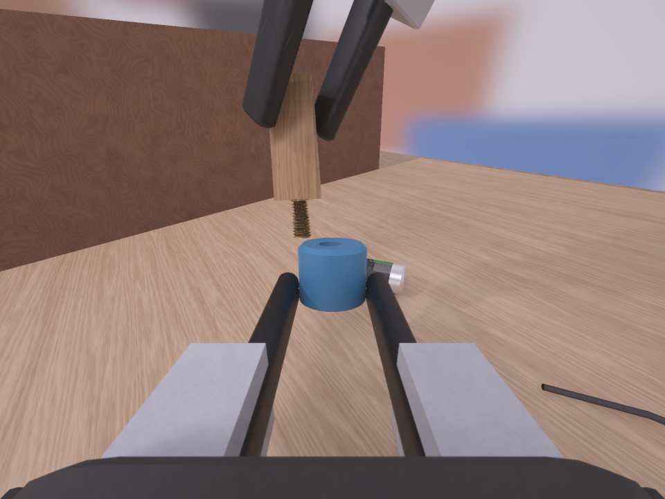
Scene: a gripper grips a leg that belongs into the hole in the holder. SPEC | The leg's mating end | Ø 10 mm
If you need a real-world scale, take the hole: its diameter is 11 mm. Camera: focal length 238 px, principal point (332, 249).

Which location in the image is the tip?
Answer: (302, 237)

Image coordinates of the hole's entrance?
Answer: (329, 243)

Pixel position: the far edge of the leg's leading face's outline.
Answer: (302, 235)

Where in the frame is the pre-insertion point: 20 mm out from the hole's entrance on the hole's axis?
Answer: (329, 203)

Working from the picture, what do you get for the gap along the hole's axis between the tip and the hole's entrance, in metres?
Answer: 0.0012

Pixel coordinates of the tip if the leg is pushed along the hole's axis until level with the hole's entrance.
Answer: (302, 239)

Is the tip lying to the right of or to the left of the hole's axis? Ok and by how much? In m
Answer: 0.0142 m left

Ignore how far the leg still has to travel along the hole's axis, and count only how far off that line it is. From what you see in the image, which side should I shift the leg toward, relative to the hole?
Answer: The right

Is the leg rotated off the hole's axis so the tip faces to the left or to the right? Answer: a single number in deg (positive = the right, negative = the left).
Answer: +3

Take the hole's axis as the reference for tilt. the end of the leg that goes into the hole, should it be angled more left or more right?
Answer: left

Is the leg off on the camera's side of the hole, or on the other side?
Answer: the other side

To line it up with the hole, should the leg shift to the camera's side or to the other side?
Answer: the camera's side

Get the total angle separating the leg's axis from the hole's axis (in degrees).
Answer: 3
